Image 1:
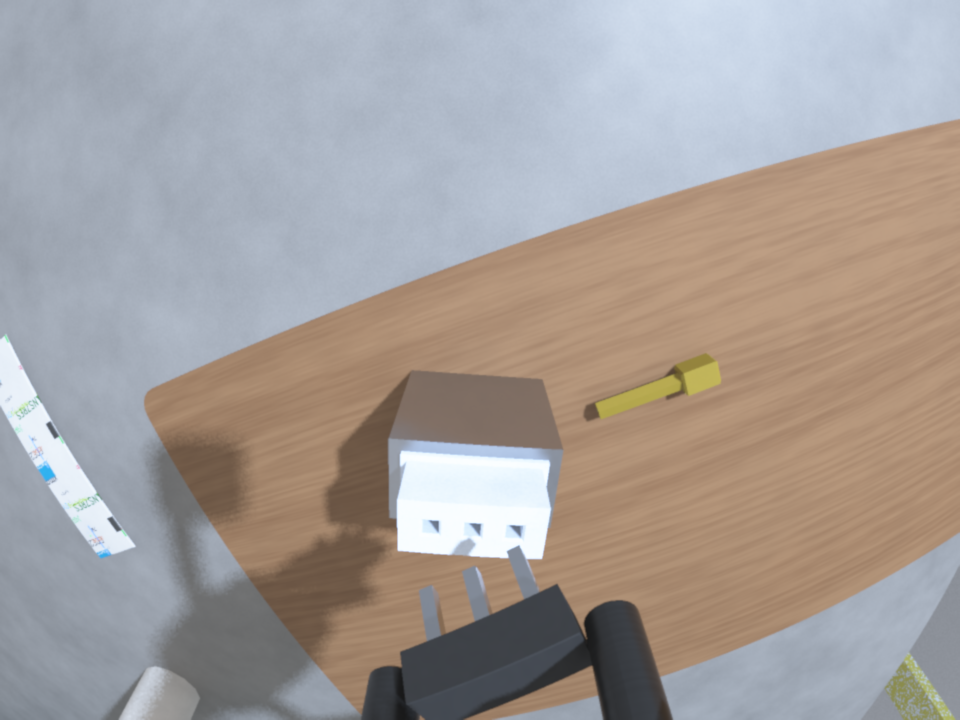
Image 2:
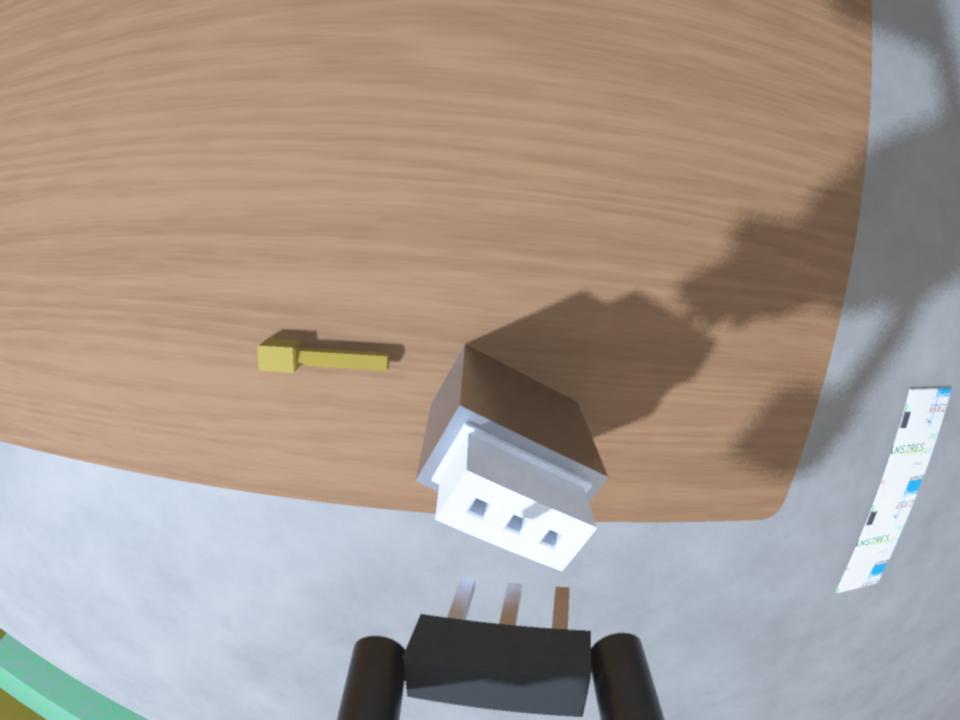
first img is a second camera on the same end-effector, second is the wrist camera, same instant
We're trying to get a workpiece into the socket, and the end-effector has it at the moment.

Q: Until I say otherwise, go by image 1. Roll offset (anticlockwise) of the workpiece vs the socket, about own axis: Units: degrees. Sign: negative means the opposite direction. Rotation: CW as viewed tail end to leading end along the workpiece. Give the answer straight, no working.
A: +29
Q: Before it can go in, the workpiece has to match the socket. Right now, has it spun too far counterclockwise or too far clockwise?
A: counterclockwise
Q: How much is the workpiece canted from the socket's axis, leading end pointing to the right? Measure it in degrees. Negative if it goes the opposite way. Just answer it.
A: -11
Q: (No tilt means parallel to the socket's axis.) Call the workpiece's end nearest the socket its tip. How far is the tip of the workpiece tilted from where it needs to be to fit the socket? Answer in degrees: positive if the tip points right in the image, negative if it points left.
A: -11°
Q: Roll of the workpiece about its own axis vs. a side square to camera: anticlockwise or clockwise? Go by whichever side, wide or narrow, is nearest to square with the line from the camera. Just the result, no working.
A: Anticlockwise
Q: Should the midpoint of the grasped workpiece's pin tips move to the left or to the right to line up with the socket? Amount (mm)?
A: Left, 0.1 mm
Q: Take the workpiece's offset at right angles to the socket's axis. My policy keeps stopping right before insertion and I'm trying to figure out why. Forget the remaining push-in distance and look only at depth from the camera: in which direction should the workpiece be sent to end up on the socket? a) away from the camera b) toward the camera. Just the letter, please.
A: a
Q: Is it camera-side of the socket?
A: Yes.
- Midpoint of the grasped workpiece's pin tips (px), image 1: (471, 572)
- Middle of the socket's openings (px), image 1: (472, 531)
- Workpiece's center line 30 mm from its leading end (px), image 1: (498, 667)
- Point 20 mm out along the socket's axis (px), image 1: (471, 578)
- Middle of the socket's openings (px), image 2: (517, 524)
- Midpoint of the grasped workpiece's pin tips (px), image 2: (514, 588)
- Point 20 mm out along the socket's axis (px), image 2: (522, 571)
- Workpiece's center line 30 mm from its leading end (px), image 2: (497, 673)
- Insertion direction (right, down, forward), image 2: [0.00, -0.33, 0.94]
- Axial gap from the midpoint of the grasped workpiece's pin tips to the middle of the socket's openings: 22.5 mm
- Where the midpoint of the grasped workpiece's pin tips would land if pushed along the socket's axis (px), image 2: (510, 535)
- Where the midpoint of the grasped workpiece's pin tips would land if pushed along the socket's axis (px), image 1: (472, 519)
